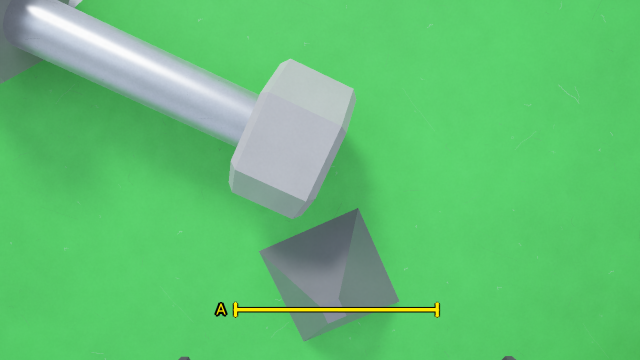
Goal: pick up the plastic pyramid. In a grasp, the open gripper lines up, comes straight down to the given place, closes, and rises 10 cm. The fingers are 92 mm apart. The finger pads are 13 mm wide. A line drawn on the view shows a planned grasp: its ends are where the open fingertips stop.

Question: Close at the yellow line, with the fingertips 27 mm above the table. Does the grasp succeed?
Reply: No

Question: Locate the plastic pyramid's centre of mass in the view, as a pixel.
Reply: (330, 285)
